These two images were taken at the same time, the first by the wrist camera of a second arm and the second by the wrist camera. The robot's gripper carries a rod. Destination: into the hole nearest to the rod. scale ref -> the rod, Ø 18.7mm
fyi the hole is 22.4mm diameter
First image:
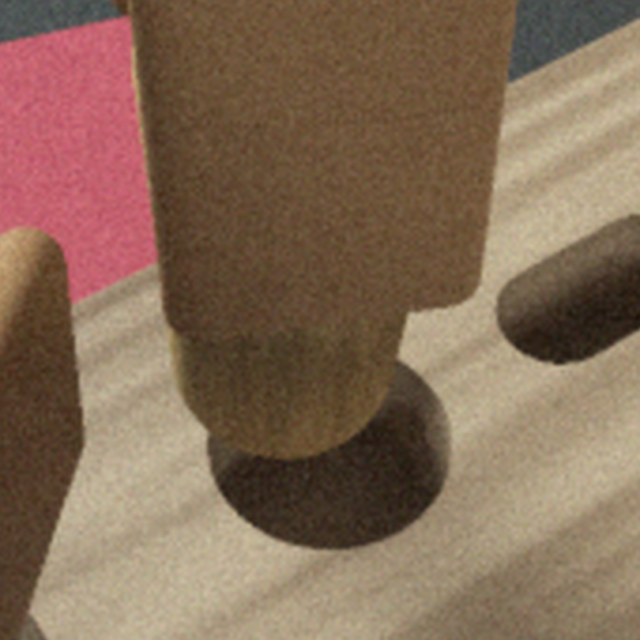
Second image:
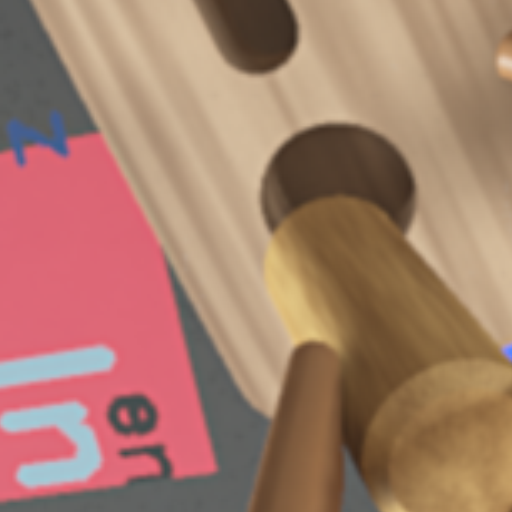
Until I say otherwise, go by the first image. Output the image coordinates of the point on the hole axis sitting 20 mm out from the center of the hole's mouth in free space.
(332, 313)
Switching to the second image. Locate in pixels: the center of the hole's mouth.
(338, 198)
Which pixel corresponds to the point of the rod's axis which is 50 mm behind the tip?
(444, 428)
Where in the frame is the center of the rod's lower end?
(331, 259)
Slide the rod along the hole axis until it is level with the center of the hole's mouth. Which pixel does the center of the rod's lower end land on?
(339, 226)
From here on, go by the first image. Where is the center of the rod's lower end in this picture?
(283, 357)
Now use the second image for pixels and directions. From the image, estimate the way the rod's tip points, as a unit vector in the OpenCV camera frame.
[-0.30, -0.45, 0.84]
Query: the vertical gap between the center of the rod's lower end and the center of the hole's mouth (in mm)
15 mm
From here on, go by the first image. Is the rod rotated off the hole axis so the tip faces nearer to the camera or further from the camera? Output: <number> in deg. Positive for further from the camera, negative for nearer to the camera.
17
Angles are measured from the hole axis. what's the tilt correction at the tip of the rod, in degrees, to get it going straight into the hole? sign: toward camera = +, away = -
+17°
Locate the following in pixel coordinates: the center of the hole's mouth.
(330, 442)
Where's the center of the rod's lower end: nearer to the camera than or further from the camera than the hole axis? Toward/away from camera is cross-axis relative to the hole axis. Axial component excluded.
Nearer
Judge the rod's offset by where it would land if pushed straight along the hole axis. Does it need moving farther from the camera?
Yes.
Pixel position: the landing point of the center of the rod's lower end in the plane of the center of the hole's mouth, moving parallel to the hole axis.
(285, 449)
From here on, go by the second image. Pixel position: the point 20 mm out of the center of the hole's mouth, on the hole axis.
(326, 242)
